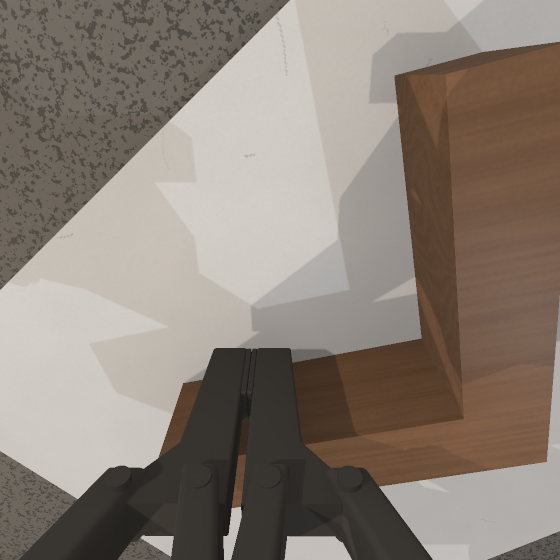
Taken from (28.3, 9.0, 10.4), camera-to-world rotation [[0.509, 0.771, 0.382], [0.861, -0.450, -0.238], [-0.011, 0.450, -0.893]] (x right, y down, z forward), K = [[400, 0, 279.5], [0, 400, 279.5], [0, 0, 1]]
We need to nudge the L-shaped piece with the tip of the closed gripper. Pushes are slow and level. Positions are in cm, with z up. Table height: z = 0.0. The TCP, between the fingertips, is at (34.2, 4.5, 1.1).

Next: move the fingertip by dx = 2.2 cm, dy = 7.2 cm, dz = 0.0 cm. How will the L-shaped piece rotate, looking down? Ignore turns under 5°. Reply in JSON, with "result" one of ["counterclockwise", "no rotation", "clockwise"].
{"result": "no rotation"}

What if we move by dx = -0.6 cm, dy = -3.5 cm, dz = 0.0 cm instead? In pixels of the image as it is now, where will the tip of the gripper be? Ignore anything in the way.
(146, 392)

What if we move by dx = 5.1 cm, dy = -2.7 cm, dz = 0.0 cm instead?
(264, 491)

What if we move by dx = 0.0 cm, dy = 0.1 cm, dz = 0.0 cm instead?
(255, 360)
